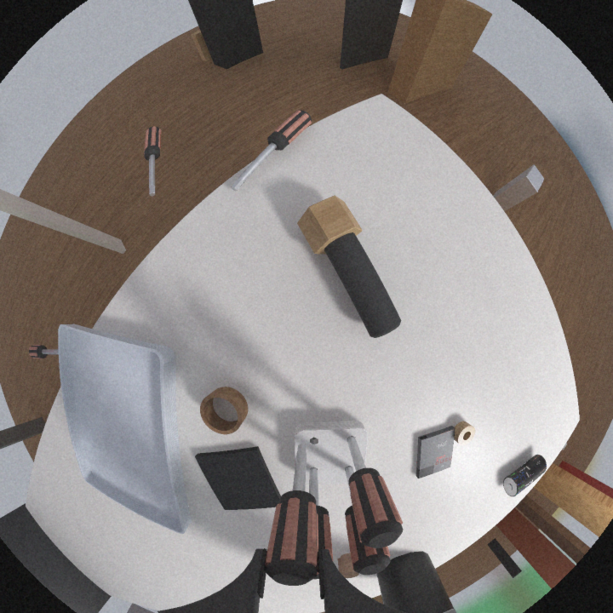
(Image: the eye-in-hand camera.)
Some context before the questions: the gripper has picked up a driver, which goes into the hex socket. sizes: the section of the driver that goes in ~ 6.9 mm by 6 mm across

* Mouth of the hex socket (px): [313, 441]
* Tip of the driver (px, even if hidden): [302, 446]
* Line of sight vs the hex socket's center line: 30 degrees
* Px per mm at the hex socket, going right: 1.3
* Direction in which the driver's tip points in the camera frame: [0.05, 0.03, 1.00]
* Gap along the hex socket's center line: 10.6 mm
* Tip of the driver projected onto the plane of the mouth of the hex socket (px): [302, 440]
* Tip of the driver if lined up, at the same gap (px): [314, 447]
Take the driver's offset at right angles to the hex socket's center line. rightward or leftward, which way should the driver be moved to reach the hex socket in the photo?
rightward
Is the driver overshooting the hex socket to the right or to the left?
left
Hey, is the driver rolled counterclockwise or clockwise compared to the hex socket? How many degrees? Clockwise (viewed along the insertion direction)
Hard to tell from this view: somewhere between 13 degrees clockwise and 20 degrees counterclockwise. I'd look again from closer, or from another side.
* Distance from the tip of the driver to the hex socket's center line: 8.8 mm
